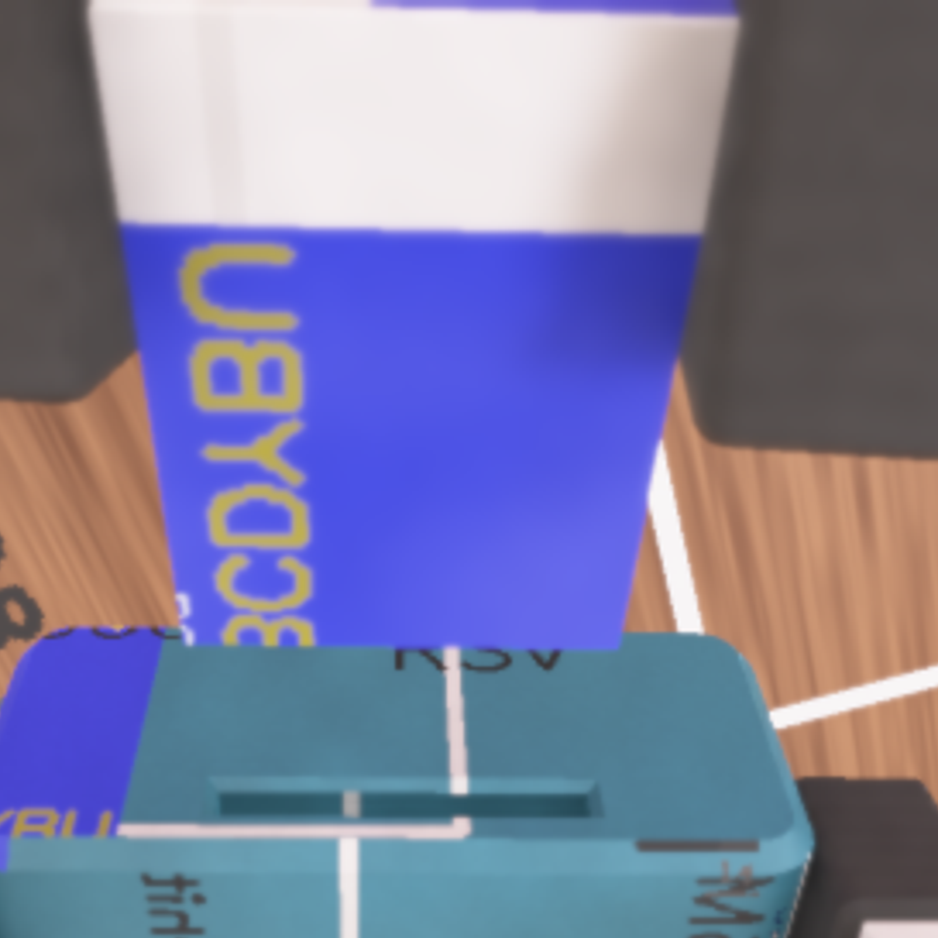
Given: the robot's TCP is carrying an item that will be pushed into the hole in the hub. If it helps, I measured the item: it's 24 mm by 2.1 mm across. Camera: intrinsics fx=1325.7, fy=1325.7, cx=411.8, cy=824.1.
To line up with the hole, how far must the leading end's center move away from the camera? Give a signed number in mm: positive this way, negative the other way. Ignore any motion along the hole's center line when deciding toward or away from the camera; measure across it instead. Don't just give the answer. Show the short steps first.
Leading end at (401, 636), hole at (403, 797)
Gap along the axis ≈ 14.8 mm
Pushed straight in, it lands at (398, 835)
Its miss has a component of 38.6 px toward the camera
Scale that way ≈ 10.11 px/mm
Offset = 38.6 / 10.11 = 3.8 mm
Answer: +3.8
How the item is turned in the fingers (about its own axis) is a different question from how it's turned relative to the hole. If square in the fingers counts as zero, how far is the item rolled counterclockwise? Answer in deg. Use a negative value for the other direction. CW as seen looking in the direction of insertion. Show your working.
Across its leading end, its midline runs from (186, 633) to (615, 639)
Square in the fingers, that would run from (190, 615) to (616, 657)
So it's rolled about 7° counterclockwise
Answer: +7
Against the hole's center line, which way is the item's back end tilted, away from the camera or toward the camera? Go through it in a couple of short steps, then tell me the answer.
If it were straight, the item would be seen about 57° from end-on
It's seen about 47° from end-on
Its back end leans 57 - 47 = 10° toward the camera, so its leading end points away from the camera
Answer: Toward
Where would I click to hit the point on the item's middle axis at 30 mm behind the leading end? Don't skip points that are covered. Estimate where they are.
(416, 58)
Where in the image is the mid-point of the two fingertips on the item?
(413, 358)
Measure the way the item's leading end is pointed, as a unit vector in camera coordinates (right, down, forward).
[-0.02, 0.62, 0.78]
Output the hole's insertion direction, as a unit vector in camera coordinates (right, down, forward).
[-0.02, 0.76, 0.65]
